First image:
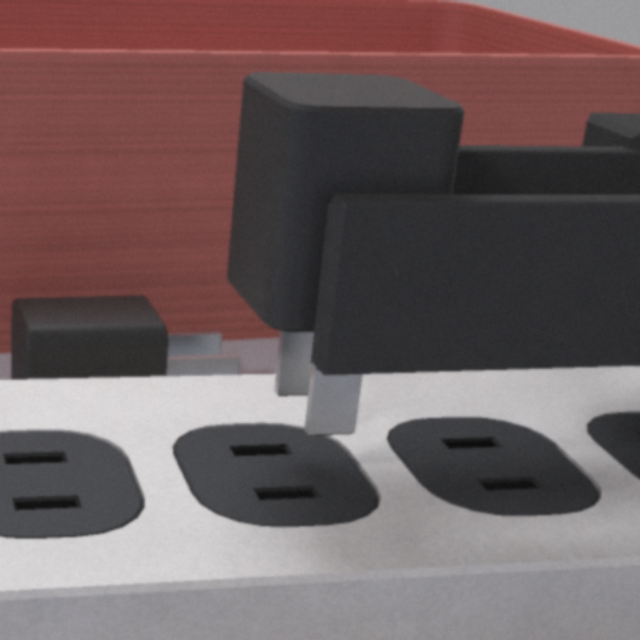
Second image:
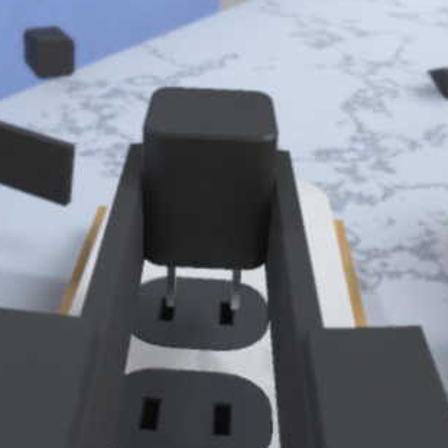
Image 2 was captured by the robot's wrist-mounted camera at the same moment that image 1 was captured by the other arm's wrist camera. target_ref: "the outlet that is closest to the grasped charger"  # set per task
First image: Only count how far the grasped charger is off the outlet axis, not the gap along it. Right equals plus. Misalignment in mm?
4.3 mm

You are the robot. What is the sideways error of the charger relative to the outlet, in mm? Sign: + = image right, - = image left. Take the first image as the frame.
+4.3 mm

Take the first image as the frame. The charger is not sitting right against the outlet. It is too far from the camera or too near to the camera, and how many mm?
Too far from the camera, by 2.9 mm.

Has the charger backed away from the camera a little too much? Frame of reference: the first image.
Yes
